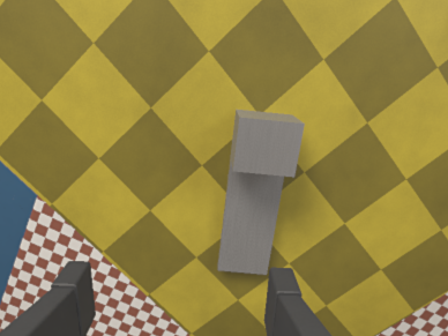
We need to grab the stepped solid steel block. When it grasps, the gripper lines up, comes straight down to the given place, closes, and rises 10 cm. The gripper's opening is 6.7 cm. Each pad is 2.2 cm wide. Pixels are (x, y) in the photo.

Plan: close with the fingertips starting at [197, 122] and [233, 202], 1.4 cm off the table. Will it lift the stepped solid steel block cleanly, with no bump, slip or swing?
No
